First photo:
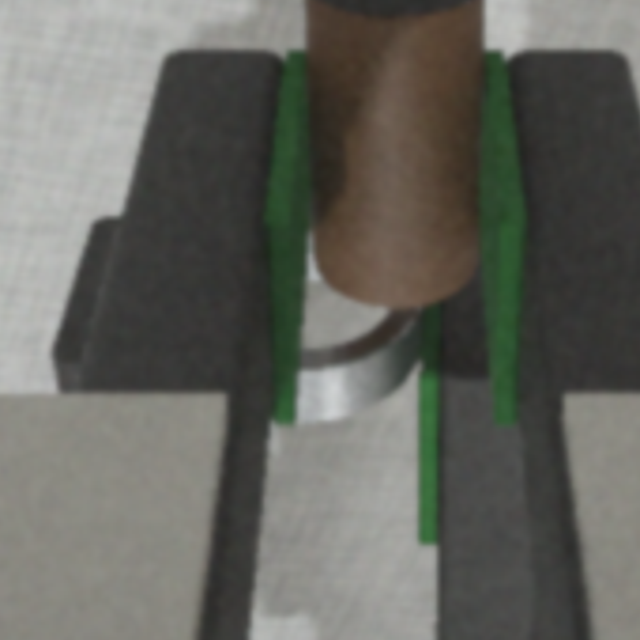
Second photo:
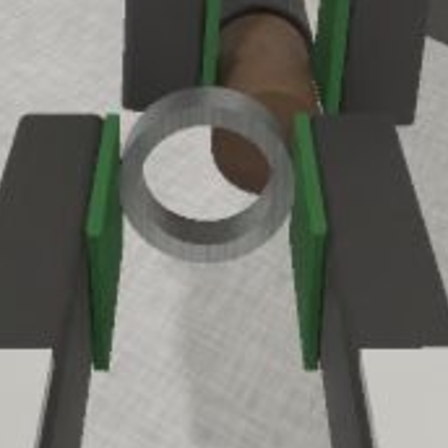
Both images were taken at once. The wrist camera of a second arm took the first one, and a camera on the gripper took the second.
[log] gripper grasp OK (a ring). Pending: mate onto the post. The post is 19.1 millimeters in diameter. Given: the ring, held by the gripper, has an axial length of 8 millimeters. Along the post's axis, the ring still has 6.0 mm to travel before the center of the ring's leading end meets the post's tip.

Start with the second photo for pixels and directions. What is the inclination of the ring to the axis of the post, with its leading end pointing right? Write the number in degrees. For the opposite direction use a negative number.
0

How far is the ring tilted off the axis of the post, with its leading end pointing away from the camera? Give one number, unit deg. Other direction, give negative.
0

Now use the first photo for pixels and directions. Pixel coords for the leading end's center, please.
(309, 287)

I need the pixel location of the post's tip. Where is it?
(395, 251)

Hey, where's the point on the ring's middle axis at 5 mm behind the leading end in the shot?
(310, 320)

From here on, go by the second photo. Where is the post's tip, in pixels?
(269, 144)

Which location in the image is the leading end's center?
(206, 163)

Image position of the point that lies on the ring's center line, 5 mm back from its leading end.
(206, 178)

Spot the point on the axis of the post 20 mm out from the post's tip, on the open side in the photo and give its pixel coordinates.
(276, 205)

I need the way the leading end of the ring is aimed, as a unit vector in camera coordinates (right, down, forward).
[-0.01, -0.35, 0.94]

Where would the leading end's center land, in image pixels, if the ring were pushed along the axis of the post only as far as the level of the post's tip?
(206, 146)

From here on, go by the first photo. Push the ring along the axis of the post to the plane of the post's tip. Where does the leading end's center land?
(307, 246)
